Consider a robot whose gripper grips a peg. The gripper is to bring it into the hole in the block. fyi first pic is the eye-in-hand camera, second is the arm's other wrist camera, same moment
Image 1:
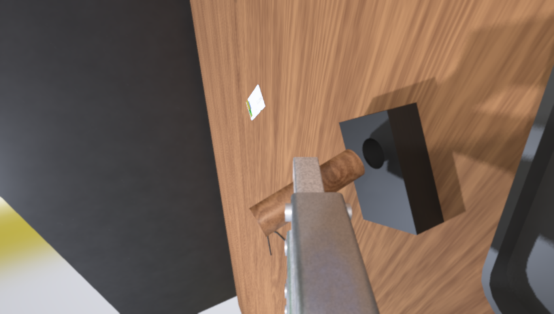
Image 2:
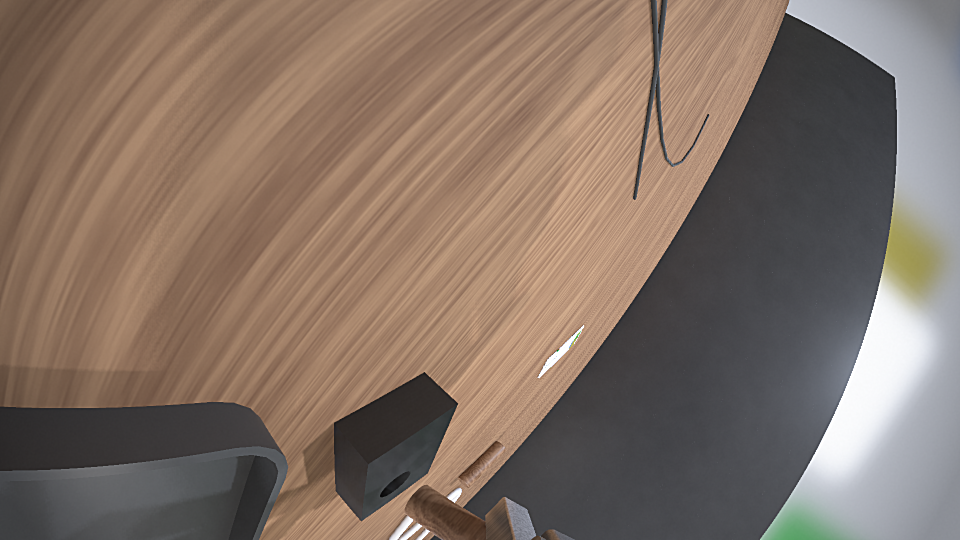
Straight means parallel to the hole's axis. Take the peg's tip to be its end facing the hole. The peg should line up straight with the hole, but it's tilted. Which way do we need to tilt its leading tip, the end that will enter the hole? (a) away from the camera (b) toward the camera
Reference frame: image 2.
b

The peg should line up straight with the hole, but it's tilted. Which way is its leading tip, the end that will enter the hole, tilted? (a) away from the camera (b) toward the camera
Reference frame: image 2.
a

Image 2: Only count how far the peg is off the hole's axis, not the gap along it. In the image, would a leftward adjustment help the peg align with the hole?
Yes

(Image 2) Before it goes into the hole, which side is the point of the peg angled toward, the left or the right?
It's angled toward the left.

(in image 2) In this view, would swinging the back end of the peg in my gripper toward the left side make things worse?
No

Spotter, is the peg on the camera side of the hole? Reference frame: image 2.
Yes

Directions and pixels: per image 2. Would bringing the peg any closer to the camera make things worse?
Yes

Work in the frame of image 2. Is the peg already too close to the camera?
Yes
